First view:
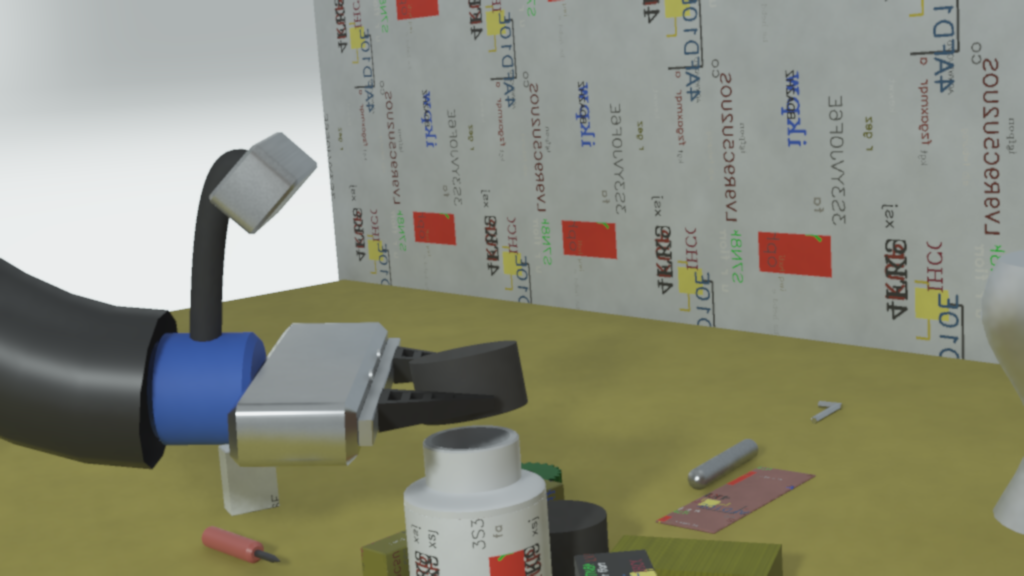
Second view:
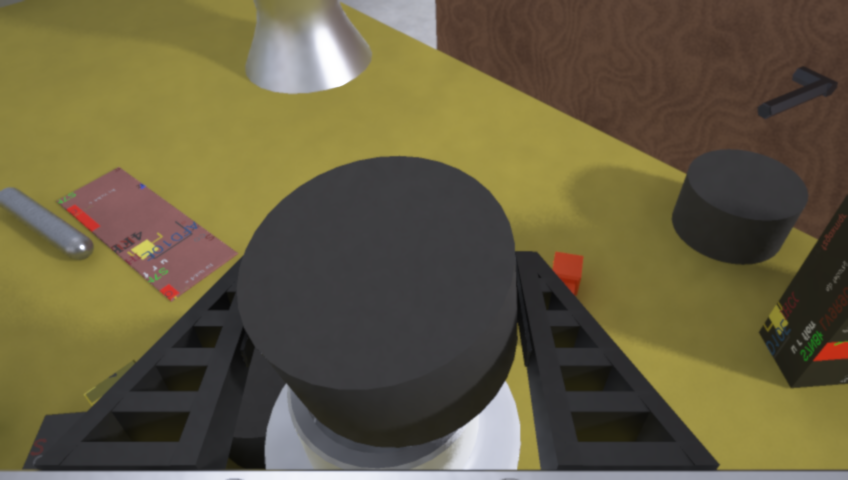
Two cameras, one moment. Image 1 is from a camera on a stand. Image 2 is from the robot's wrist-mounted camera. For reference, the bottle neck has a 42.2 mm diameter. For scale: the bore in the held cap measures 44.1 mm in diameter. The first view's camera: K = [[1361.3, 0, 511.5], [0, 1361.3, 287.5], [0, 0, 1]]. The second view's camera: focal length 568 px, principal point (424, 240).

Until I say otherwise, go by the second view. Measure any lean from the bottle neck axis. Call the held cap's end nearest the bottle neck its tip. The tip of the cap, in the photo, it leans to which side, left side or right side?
right
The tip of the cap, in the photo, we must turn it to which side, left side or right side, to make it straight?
left
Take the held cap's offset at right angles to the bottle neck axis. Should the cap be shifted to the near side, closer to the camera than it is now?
Yes
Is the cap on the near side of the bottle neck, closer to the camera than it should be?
No
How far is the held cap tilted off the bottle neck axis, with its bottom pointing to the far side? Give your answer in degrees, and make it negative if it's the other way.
5.9
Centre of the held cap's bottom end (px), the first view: (474, 412)
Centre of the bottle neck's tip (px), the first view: (470, 437)
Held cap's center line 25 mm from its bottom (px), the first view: (463, 355)
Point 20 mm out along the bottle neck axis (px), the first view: (467, 393)
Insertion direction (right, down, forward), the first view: [0.07, 0.98, 0.16]
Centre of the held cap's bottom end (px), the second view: (401, 331)
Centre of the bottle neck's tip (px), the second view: (383, 375)
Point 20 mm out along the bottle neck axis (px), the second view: (373, 320)
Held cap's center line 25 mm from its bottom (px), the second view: (375, 261)
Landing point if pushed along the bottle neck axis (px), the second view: (405, 364)
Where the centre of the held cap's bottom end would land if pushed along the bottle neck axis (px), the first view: (476, 440)
